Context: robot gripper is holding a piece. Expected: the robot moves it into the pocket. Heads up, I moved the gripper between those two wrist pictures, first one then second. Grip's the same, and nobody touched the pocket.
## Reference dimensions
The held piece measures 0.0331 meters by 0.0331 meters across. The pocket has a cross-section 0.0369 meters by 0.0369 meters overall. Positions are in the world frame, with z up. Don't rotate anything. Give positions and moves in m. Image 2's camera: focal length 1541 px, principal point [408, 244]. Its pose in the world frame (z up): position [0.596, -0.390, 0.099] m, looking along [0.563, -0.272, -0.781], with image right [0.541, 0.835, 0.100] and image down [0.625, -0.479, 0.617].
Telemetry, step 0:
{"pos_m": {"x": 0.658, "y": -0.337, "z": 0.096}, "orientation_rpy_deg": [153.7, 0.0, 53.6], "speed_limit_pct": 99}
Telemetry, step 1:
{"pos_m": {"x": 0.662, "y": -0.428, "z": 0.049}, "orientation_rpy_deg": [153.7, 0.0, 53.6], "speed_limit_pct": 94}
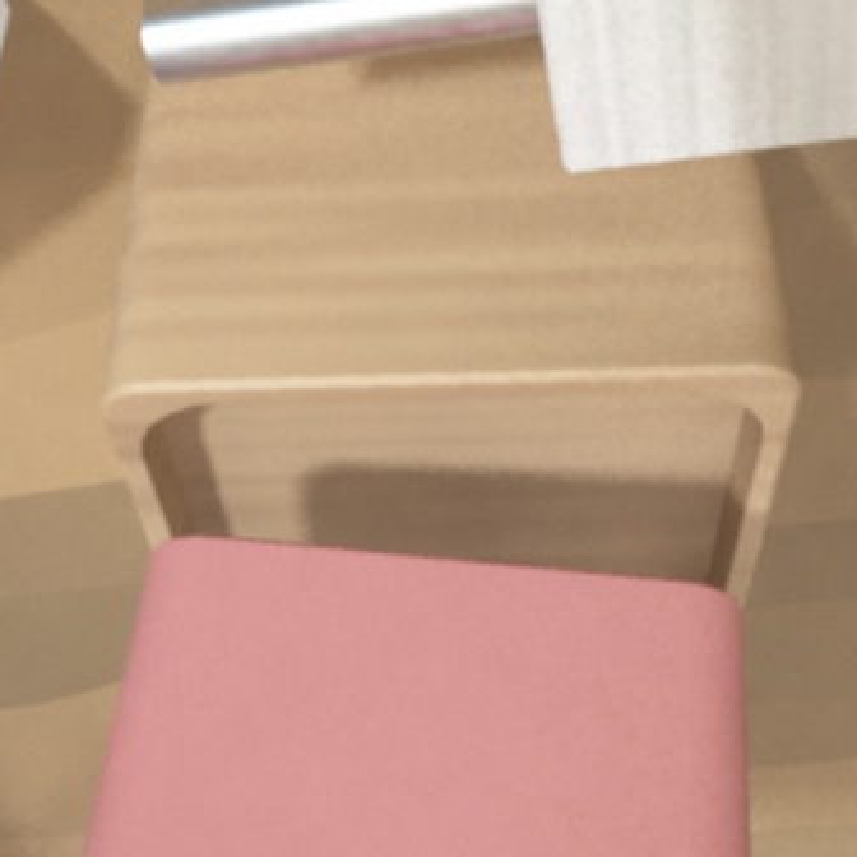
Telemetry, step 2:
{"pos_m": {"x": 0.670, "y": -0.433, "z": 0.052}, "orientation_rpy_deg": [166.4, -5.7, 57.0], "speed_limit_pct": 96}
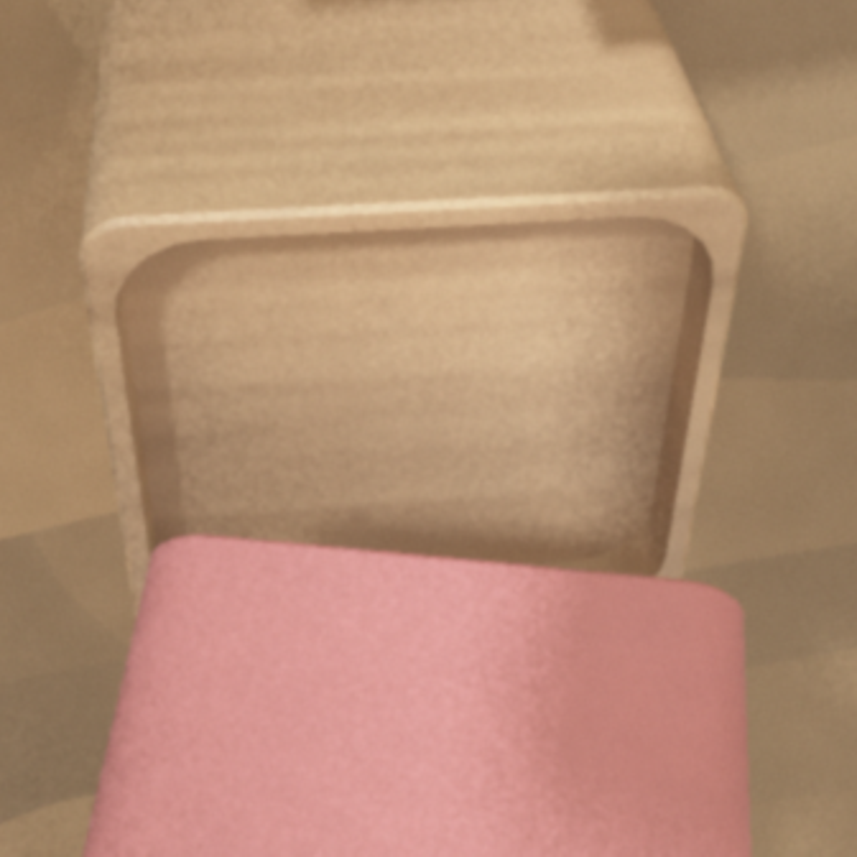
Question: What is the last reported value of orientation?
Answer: [166.4, -5.7, 57.0]
